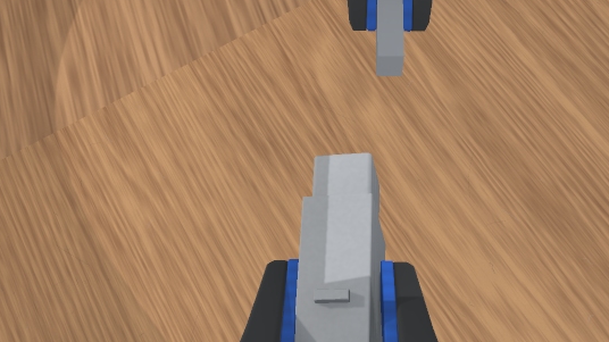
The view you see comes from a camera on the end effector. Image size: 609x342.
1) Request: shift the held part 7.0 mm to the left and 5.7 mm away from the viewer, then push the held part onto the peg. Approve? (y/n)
No. That move goes the wrong way. Tilt the held part's back end 4.8° away from the viewer, pivoting on its leading end. Roll it 9.7° clockwise, as seen from its back end. Shift the held part 7.0 mm to the right and 5.7 mm away from the viewer. Then guide it straight on.

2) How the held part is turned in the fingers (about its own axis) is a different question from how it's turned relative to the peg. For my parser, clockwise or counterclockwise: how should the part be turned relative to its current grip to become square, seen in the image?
clockwise

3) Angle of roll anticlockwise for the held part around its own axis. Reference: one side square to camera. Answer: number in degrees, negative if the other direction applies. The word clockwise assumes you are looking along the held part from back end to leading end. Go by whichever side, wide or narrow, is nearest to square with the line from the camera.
+10.0
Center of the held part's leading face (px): (347, 171)
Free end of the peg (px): (389, 66)
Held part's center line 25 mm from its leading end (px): (342, 320)
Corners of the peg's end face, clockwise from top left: (377, 56), (404, 56), (401, 76), (376, 75)
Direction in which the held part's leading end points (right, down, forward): [0.04, -0.87, 0.50]
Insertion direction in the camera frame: [0.02, -0.91, 0.42]

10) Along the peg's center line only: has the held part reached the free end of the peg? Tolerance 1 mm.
No
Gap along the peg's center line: 23.2 mm
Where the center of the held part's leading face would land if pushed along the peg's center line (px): (348, 47)
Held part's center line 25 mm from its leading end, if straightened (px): (346, 325)
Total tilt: 4.9°
